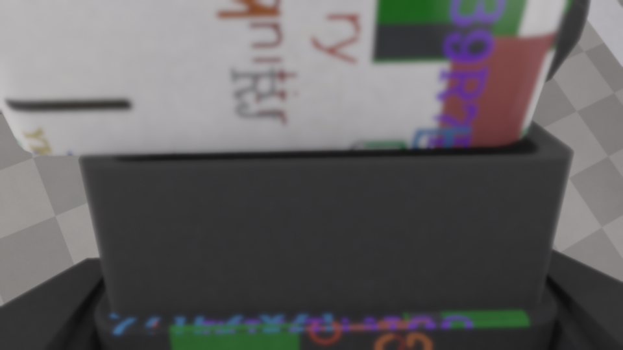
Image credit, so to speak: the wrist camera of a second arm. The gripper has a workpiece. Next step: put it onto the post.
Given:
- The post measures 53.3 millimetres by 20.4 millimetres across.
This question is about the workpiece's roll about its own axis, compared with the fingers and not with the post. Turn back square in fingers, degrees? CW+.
-7°

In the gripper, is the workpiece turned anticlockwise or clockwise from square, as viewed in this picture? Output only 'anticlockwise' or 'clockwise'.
clockwise

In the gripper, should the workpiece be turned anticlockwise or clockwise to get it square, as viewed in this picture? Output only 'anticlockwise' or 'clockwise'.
anticlockwise

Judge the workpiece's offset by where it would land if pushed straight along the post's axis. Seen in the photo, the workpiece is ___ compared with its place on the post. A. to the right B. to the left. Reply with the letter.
B

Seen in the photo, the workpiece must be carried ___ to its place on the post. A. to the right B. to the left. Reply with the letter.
A

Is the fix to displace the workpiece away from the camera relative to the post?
No

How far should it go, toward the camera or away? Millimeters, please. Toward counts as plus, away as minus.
+5 mm

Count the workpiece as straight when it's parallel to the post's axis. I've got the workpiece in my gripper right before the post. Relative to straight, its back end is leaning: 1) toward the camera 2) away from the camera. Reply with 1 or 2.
1
